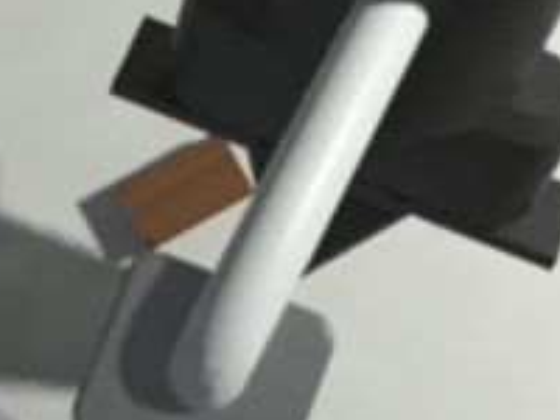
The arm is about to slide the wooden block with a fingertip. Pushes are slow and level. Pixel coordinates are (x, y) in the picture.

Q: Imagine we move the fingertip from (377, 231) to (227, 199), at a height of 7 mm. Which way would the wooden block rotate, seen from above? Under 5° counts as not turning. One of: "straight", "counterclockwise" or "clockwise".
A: counterclockwise
